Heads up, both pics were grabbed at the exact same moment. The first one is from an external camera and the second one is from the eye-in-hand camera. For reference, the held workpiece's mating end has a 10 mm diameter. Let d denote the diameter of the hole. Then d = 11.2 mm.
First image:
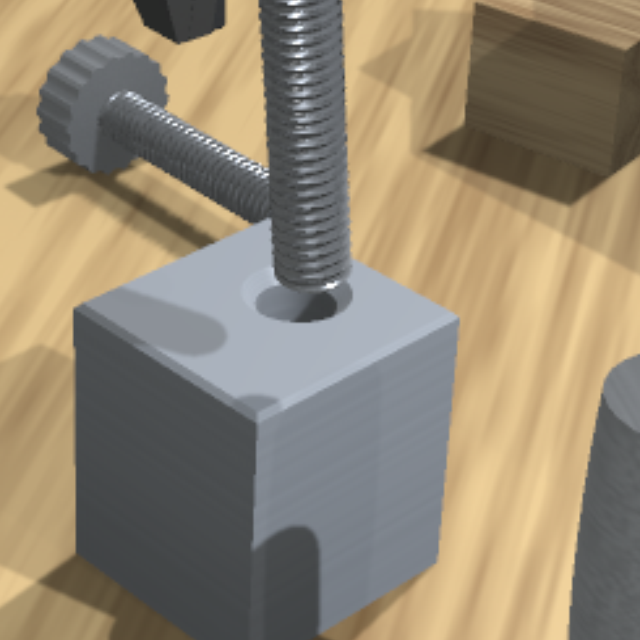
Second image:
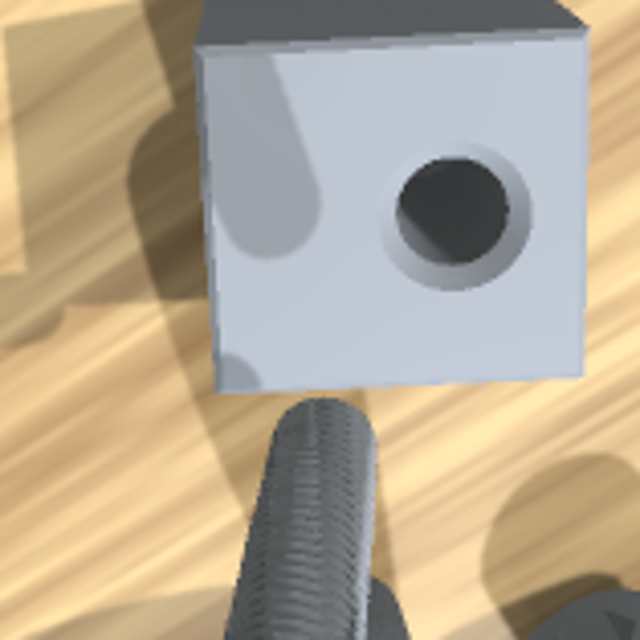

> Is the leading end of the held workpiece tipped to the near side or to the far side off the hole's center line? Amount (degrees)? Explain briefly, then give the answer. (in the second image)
Leading end at (324, 444)
30 mm back along its center line: (297, 621)
If it were straight, that would be at (340, 625)
The difference has a component of 10.8 px to the near side
At about 12.33 px/mm, that's 10.8 / 12.33 = 0.9 mm
Its back end leans asin(0.9 / 30) = 2° that way, so its leading end points to the far side
Answer: far side, 2°

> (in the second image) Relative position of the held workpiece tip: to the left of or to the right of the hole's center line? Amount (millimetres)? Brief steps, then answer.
Leading end at (324, 444), hole at (454, 217)
Gap along the axis ≈ 16.1 mm
Pushed straight in, it lands at (318, 375)
Its miss has a component of 167.9 px left
Scale that way ≈ 10.03 px/mm
Offset = 167.9 / 10.03 = 16.7 mm
Answer: left, 16.7 mm

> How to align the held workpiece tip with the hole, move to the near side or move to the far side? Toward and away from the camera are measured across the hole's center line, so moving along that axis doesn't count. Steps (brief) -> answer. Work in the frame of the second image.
The second image: leading end at (324, 444), hole at (454, 217)
The first image: leading end at (312, 272), hole at (296, 292)
Let g be the gap along the axis, d the offset away from the second image's camera, and s the offset to the right in the second image
s ≈ -16.7 mm
In the second image it looks 14.4 mm out along the axis: 0.31 g + 0.93 d + 0.17 s = 14.4
In the first image it looks 2.6 mm out along the axis: 0.85 g - 0.29 d + 0.44 s = 2.6
Solving: g = 16.2 mm, d = 13.1 mm
Answer: near side

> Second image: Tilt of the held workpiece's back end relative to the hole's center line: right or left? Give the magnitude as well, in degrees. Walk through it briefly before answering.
Leading end at (324, 444)
30 mm back along its center line: (297, 621)
If it were straight, that would be at (340, 625)
The difference has a component of 41.8 px left
At about 13.81 px/mm, that's 41.8 / 13.81 = 3.0 mm
Its back end leans asin(3.0 / 30) = 6° that way, so its leading end points right
Answer: left, 6°
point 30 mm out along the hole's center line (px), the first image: (306, 94)
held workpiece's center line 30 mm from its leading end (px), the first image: (303, 61)
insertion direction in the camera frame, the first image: [-0.01, 0.86, 0.52]
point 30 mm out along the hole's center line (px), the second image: (501, 327)
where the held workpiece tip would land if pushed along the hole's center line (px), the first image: (307, 380)

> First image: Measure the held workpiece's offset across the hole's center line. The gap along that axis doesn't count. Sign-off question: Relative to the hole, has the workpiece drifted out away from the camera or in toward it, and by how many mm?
In toward the camera, 21.2 mm
